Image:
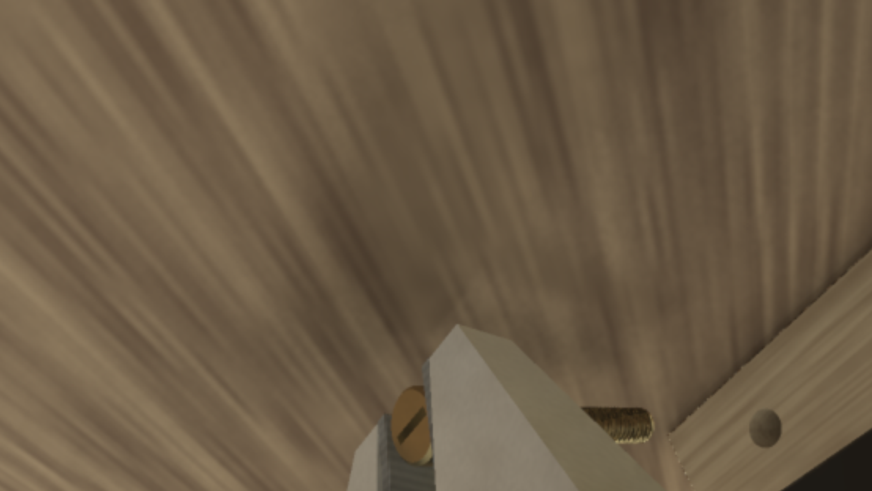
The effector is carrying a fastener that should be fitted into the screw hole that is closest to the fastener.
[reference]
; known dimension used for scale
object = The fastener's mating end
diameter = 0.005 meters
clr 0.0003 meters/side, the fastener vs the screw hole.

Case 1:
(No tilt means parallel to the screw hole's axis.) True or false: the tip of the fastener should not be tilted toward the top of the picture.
True

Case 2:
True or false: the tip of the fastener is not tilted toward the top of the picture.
False

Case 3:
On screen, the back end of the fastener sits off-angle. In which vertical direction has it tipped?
Down

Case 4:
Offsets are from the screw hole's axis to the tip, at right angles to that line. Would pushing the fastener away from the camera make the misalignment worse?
Yes

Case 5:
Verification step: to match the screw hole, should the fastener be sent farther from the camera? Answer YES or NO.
NO

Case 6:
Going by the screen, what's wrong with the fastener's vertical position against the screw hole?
It's low

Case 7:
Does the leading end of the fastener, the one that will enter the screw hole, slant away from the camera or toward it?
away
